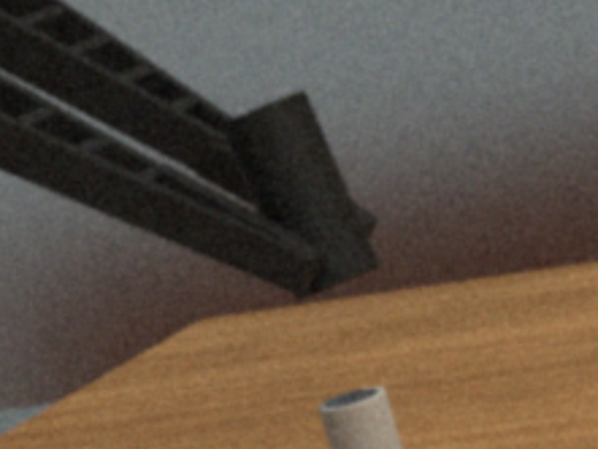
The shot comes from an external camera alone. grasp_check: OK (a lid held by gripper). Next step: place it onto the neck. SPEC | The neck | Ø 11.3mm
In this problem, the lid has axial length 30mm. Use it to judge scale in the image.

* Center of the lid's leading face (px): (338, 284)
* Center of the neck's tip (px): (351, 398)
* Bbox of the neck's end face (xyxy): [318, 386, 384, 410]
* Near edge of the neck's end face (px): (353, 405)
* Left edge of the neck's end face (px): (318, 407)
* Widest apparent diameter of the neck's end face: 69 px
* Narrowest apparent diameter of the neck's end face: 14 px
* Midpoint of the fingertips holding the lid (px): (339, 255)
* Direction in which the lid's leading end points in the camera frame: [0.39, 0.92, 0.09]
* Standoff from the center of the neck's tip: 19 mm
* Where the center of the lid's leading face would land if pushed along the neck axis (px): (370, 394)

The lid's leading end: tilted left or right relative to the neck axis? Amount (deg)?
Right, 7.3 deg

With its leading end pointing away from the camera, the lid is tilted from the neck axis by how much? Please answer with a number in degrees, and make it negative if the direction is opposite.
-9.0

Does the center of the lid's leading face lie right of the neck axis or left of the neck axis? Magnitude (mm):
Right, 3 mm
